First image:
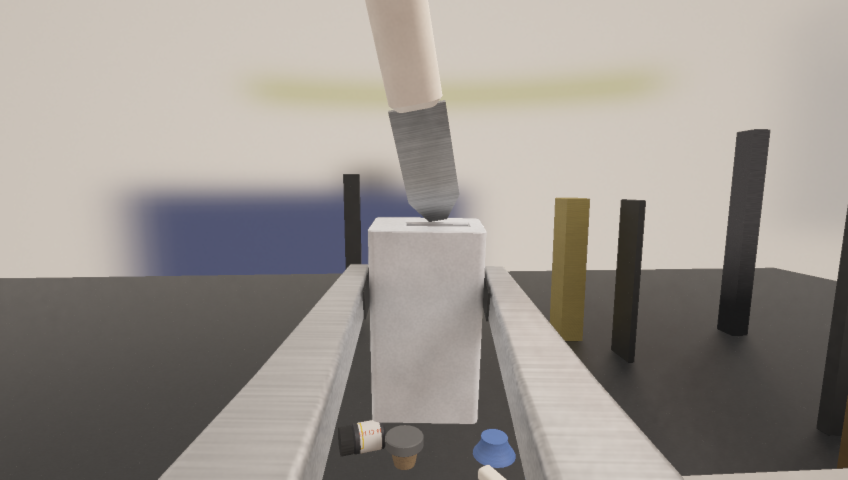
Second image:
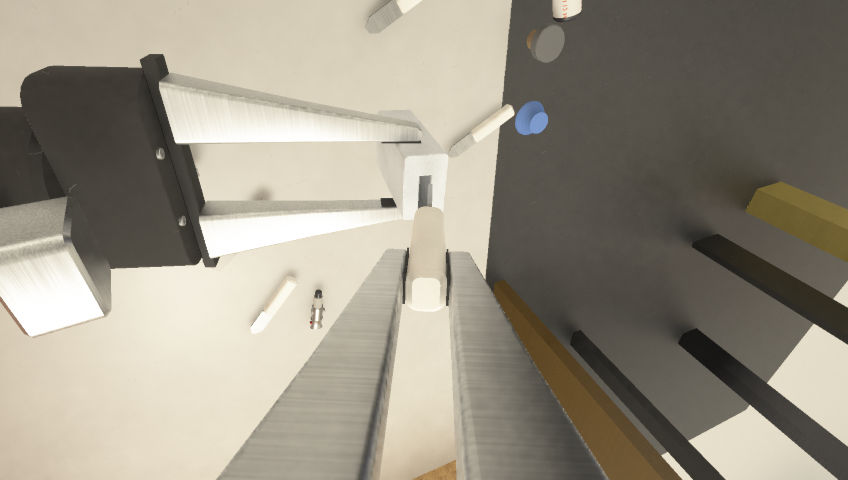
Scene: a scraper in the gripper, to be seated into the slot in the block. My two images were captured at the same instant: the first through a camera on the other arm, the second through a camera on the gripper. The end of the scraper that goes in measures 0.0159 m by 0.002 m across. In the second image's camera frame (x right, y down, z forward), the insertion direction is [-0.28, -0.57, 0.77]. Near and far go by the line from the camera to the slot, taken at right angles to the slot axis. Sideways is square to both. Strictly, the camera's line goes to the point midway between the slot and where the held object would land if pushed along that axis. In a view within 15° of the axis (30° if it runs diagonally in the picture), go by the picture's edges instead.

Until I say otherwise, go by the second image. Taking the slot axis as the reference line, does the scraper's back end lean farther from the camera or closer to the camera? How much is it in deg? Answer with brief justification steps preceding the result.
Tip at (430, 194)
50 mm back along its center line: (428, 235)
If it were straight, that would be at (467, 254)
The difference has a component of 31.1 px closer to the camera
At about 1.93 px/mm, that's 31.1 / 1.93 = 16.1 mm
Its back end leans asin(16.1 / 50) = 19° that way, so its tip points farther from the camera
Final answer: 19° closer

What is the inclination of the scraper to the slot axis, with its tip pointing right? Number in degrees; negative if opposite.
+10
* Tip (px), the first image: (437, 219)
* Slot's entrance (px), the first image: (437, 224)
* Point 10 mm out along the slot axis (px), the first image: (437, 192)
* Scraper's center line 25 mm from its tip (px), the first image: (423, 145)
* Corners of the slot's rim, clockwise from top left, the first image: (406, 222), (467, 222), (469, 226), (405, 225)
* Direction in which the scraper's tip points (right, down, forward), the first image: [0.18, 0.82, 0.54]
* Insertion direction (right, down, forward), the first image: [-0.01, 0.97, 0.25]
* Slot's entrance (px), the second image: (424, 194)
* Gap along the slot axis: 0.9 mm
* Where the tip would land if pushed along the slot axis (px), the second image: (429, 194)
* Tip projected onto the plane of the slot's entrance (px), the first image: (437, 222)

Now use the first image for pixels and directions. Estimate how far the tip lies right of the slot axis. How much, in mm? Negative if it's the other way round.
+0.2
